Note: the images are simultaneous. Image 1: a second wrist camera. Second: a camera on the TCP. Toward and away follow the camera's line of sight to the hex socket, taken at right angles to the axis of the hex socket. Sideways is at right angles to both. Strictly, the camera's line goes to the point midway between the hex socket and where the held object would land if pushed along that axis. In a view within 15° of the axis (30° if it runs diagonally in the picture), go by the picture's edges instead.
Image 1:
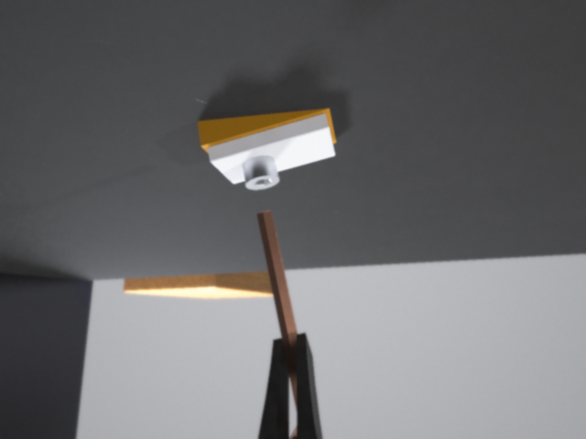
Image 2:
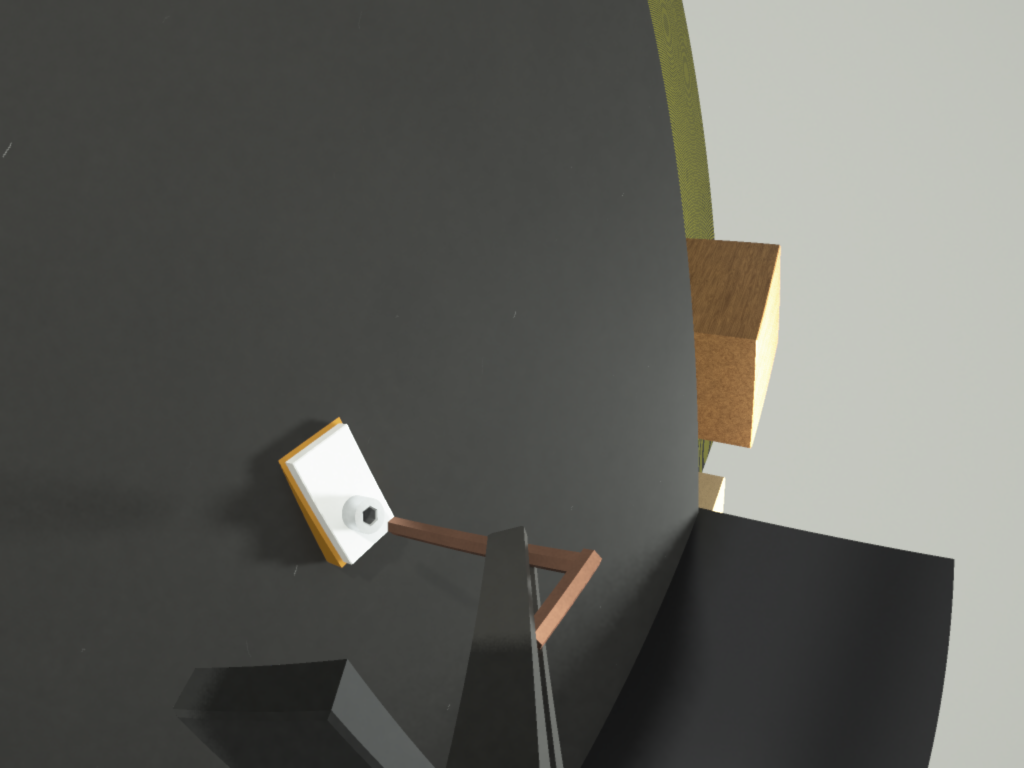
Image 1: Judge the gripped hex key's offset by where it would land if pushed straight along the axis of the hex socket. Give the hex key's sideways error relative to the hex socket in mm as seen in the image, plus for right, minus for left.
-2 mm

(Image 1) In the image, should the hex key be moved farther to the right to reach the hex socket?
Yes

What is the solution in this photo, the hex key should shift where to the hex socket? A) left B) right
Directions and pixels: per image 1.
B
